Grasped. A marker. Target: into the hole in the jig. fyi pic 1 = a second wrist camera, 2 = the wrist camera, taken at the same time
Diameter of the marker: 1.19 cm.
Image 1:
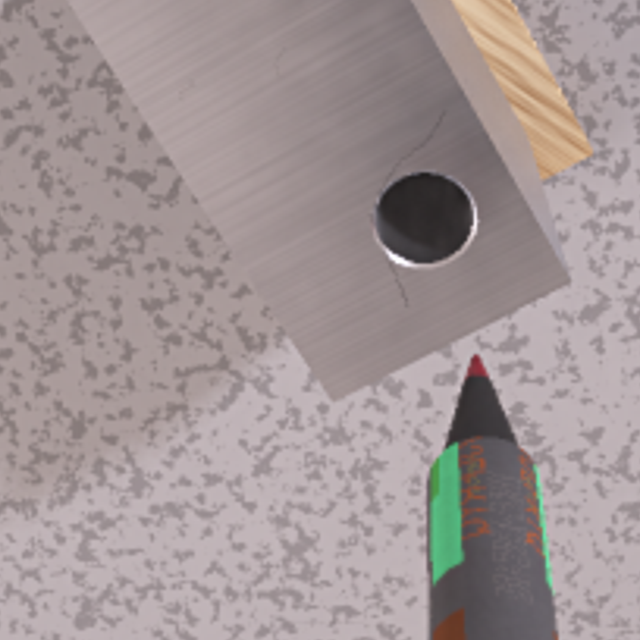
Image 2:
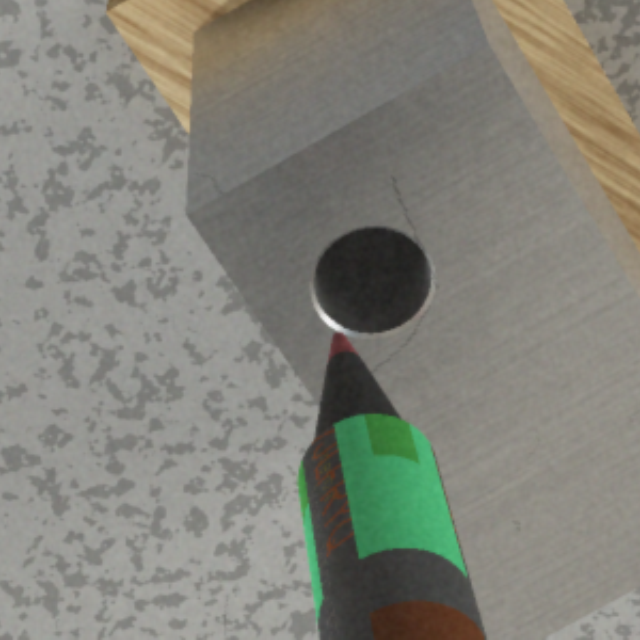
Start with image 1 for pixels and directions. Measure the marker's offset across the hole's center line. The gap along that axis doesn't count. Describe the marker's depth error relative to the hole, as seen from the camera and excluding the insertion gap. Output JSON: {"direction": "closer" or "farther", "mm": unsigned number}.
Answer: {"direction": "farther", "mm": 8.0}

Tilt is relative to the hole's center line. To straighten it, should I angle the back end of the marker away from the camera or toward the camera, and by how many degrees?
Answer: Toward the camera, 2 degrees

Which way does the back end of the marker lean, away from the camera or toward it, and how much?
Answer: Away from the camera, 2 degrees.

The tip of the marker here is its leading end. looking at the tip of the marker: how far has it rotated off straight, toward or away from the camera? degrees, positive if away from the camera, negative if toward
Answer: -2°

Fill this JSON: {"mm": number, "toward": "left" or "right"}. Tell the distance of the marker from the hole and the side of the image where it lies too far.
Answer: {"mm": 4.2, "toward": "right"}

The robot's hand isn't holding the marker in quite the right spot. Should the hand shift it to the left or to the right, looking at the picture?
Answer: It should shift it to the left.

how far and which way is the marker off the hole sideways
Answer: 4.2 mm right

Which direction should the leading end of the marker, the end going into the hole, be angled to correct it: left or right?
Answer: left

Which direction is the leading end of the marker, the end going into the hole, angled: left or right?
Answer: right
